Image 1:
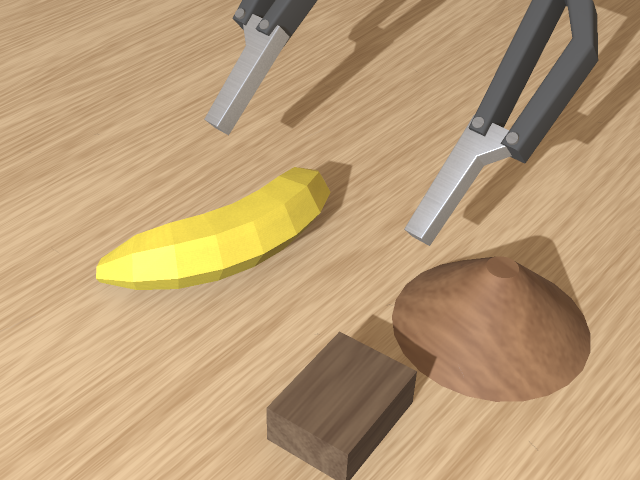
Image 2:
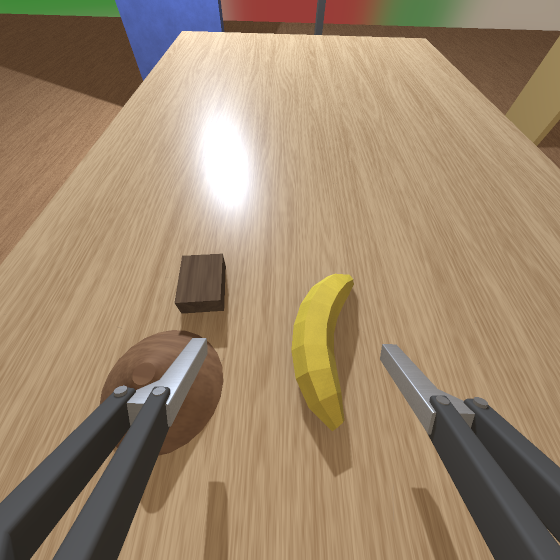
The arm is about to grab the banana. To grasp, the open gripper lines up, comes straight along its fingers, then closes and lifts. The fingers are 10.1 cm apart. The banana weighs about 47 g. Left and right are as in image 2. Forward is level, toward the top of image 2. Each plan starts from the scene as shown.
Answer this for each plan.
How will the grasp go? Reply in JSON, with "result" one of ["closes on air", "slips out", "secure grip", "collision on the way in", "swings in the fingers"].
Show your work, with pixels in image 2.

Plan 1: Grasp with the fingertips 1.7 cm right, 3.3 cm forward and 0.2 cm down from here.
Open fingertips: (241, 298) and (393, 303)
Their height above the table: 3.6 cm
Way in: clear.
Between the pads: nothing. They close 0.8 cm to the side of it.
Answer: {"result": "closes on air"}

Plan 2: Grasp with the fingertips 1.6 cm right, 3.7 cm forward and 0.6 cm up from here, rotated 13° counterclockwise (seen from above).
Open fingertips: (238, 302) and (390, 278)
Their height above the table: 4.4 cm
Way in: clear.
Between the pads: nothing. They close 1.9 cm to the side of it.
Answer: {"result": "closes on air"}

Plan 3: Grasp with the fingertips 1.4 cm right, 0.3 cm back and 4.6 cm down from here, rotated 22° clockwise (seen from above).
Open fingertips: (247, 347) and (378, 406)
Their height above the table: -0.9 cm
Way in: a finger hits the table at (233, 366).
Answer: {"result": "collision on the way in"}
